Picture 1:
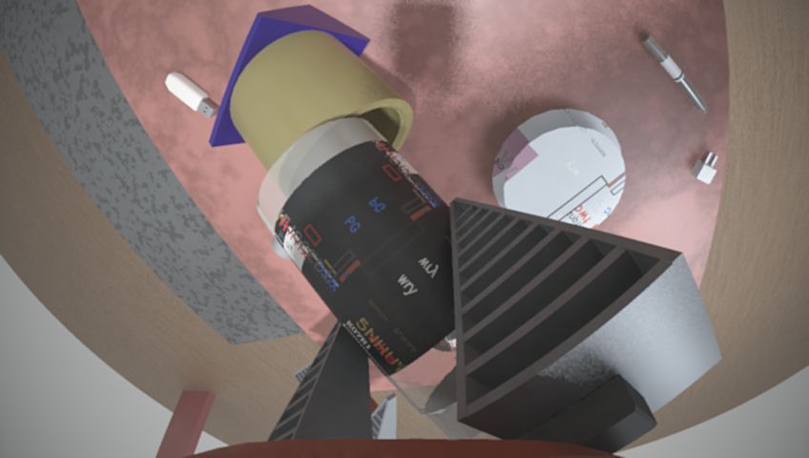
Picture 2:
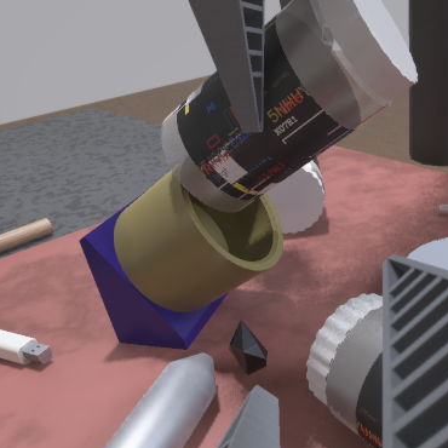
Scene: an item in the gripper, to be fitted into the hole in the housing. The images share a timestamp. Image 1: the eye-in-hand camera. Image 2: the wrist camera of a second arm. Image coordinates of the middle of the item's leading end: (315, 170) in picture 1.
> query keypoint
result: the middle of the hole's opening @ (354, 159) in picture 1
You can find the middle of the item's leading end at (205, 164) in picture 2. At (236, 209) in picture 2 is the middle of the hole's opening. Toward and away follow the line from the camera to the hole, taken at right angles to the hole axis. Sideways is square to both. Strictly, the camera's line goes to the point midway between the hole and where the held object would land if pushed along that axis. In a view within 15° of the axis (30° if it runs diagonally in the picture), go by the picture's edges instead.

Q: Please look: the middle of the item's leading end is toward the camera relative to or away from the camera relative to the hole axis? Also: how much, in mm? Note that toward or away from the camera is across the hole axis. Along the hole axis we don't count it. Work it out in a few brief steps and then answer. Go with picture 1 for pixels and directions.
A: Picture 1: leading end at (315, 170), hole at (354, 159)
Picture 2: leading end at (205, 164), hole at (236, 209)
Let g be the gap along the axis, d the offset away from picture 1's camera, and s the offset to the right in picture 1
s ≈ -14.9 mm
In picture 1 it looks -6.9 mm out along the axis: 0.91 g + 0.42 d + 0.02 s = -6.9
In picture 2 it looks -25.9 mm across the axis (down is positive): 0.87 d + 0.49 s = -25.9
Solving: g = 2.6 mm, d = -21.4 mm
=> toward, 21.4 mm

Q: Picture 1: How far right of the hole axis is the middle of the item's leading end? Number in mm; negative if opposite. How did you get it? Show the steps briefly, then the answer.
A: Leading end at (315, 170), hole at (354, 159)
Gap along the axis ≈ 2.5 mm
Pushed straight in, it lands at (312, 166)
Its miss has a component of 35.9 px left
Scale that way ≈ 2.4 px/mm
Offset = 35.9 / 2.4 = 15.0 mm
=> -15.0
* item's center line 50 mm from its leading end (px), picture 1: (399, 270)
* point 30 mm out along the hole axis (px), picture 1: (397, 208)
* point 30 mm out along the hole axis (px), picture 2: (278, 179)
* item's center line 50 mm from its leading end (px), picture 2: (279, 105)
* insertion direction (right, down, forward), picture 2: [-0.77, 0.40, 0.50]
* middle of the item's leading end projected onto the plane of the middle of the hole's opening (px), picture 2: (202, 167)

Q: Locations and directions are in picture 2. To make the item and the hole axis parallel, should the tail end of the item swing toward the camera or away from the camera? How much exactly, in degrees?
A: 0 deg
